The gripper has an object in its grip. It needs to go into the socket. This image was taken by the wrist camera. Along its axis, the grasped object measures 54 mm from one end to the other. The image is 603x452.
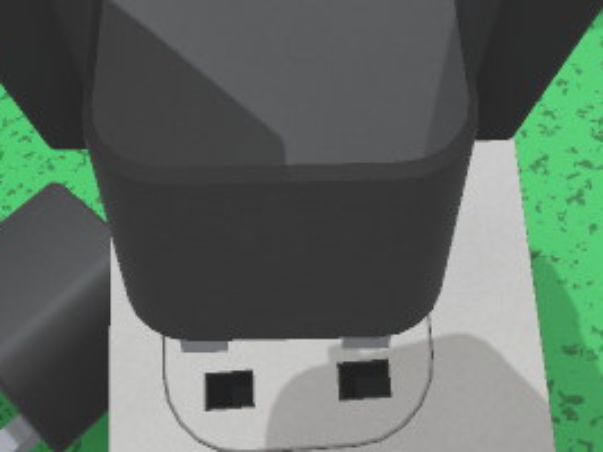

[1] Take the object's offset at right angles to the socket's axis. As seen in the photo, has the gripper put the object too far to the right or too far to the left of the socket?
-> It has put it too far to the right.
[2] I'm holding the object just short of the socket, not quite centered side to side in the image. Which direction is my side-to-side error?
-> Rightward.
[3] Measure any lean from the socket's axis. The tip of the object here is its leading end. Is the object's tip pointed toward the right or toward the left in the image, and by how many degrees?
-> Toward the left, 11°
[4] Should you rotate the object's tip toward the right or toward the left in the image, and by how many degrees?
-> Toward the right, 11°
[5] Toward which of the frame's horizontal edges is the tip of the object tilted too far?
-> Toward the bottom edge
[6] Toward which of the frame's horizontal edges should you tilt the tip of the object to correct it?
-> Toward the top edge
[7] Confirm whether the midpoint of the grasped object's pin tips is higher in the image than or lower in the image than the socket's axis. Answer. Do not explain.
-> higher
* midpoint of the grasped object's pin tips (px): x=283, y=277
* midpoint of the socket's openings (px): x=292, y=325
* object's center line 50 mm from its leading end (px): x=278, y=55
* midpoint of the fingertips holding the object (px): x=280, y=115
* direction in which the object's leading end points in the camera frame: [0.02, 0.59, 0.81]
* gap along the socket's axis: 23.5 mm
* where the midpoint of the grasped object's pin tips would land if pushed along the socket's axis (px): x=314, y=307
